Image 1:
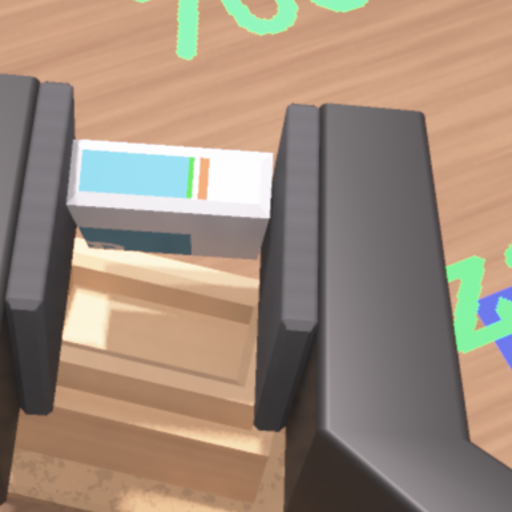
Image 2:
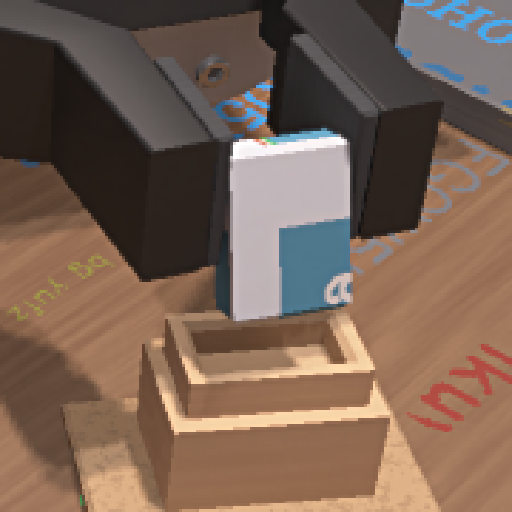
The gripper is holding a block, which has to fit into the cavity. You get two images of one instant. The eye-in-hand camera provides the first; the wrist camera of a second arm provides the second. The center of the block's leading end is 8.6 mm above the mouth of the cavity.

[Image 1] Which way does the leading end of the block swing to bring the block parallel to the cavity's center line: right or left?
left
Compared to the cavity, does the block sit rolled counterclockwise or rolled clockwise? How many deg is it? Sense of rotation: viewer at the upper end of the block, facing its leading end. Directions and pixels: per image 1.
10° counterclockwise
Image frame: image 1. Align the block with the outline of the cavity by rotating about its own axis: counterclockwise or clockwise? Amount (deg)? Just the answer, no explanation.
10° clockwise
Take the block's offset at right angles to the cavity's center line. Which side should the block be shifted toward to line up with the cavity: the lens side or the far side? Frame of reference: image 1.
the lens side
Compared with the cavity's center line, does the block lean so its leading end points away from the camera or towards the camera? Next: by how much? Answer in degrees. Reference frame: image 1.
20° away
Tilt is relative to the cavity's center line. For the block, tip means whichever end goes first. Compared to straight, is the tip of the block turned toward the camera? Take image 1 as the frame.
No
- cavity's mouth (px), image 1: (153, 317)
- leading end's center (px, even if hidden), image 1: (175, 228)
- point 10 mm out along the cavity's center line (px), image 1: (157, 263)
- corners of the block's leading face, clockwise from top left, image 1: (103, 206), (250, 216), (247, 251), (100, 241)
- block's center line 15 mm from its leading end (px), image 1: (171, 192)
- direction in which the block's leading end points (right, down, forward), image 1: [-0.05, 0.21, 0.98]
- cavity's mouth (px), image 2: (268, 341)
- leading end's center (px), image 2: (283, 312)
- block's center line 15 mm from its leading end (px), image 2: (281, 187)
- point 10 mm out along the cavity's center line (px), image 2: (277, 277)
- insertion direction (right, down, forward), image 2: [0.03, 0.83, 0.55]
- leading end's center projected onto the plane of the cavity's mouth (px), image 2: (274, 367)
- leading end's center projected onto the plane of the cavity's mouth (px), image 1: (171, 275)
